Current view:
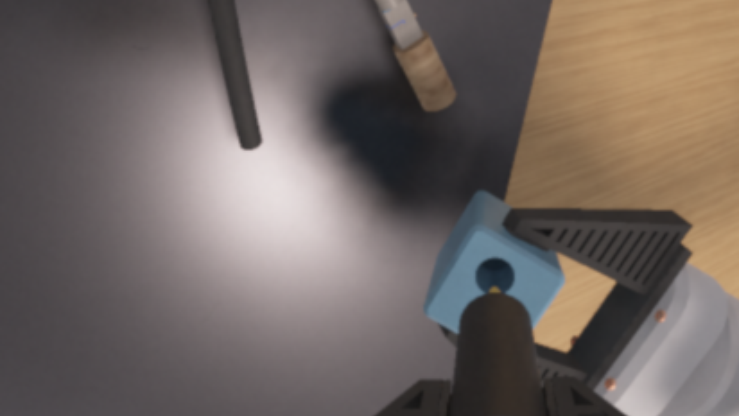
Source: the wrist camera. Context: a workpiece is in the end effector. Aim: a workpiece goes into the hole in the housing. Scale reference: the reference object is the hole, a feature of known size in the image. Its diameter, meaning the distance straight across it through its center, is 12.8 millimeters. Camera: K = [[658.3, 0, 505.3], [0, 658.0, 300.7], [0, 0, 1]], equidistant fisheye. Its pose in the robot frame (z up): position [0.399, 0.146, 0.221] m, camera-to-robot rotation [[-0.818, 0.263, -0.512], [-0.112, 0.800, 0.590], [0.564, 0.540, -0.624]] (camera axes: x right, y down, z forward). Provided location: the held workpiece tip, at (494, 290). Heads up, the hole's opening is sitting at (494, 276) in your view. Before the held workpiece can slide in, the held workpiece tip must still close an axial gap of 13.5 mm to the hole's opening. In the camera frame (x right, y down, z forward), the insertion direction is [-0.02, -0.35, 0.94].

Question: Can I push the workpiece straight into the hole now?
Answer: Yes. It's lined up and straight, so push it straight in.

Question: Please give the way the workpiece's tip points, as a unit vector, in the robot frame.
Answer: [-0.55, 0.27, -0.79]

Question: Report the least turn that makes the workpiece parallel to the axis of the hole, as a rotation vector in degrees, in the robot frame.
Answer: [0, 0, 0]
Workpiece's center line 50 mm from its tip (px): (496, 364)
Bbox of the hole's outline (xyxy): [474, 257, 514, 295]
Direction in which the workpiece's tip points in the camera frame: [-0.02, -0.35, 0.94]
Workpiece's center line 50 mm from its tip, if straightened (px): (495, 363)
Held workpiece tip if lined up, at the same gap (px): (495, 290)
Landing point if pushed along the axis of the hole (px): (494, 276)
